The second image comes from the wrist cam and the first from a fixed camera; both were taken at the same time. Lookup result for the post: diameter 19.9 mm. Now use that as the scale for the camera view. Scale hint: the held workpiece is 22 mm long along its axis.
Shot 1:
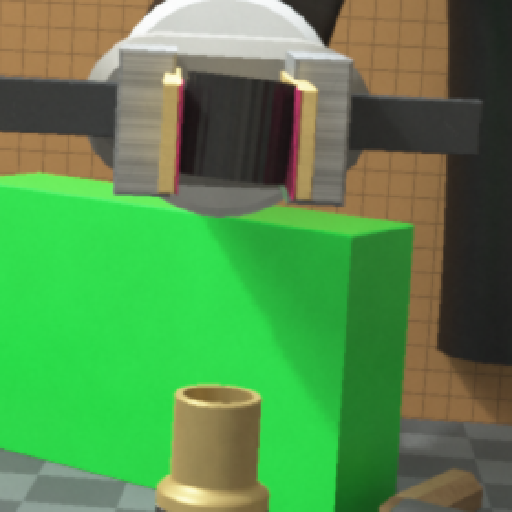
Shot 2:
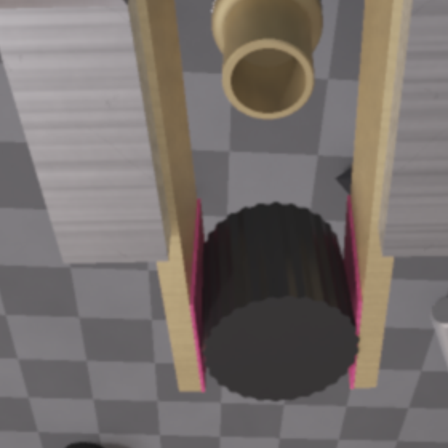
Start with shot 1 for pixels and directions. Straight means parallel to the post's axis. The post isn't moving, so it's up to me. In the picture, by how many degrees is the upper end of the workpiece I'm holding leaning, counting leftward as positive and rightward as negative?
-4°

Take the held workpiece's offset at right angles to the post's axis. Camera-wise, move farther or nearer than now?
Farther

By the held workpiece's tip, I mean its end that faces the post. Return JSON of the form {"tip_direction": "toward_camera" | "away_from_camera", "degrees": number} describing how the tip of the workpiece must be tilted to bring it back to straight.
{"tip_direction": "away_from_camera", "degrees": 4}

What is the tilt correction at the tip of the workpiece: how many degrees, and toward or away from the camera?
4° away from the camera

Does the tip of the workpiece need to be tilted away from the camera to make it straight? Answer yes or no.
yes
